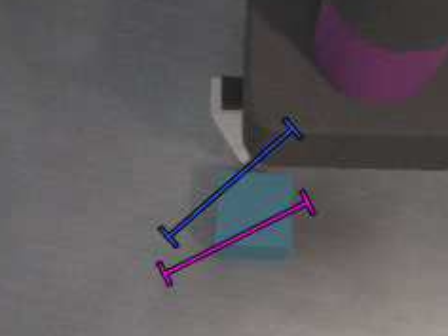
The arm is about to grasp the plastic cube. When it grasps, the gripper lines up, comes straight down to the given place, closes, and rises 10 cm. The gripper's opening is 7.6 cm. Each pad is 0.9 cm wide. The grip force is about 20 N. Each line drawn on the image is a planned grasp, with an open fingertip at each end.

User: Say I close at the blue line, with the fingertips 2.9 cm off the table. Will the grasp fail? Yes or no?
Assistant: Yes
